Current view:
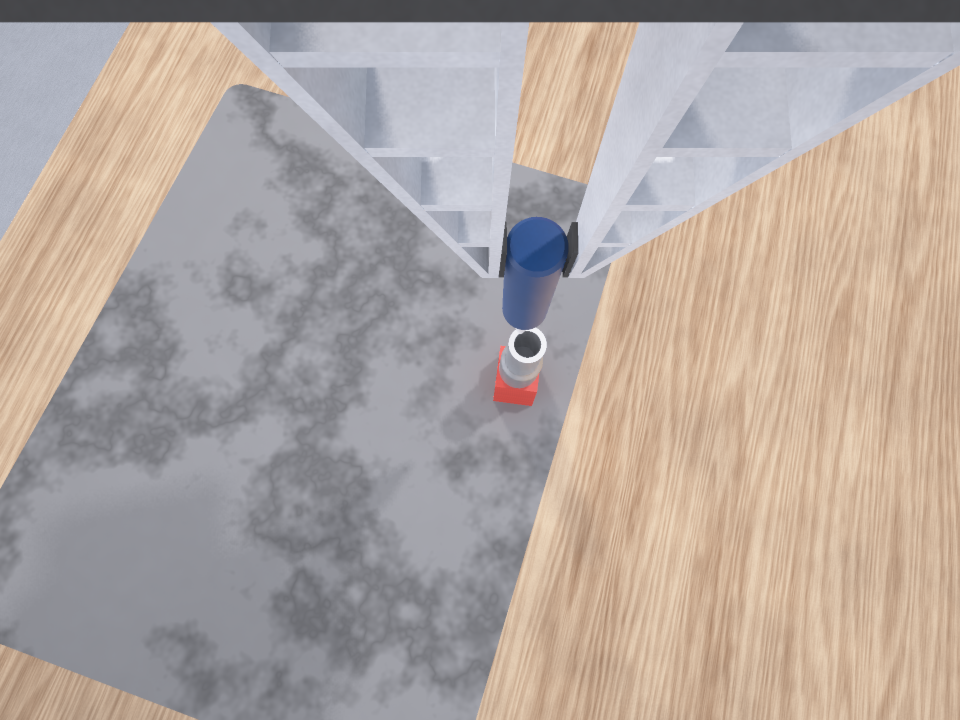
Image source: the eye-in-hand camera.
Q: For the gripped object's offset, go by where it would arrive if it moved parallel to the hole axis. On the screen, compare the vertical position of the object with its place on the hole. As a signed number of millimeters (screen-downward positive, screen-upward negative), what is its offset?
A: +4.1 mm
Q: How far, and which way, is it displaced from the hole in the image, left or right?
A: 6.0 mm left
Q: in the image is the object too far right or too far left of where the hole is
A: too far left
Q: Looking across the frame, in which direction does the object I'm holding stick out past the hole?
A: To the left.
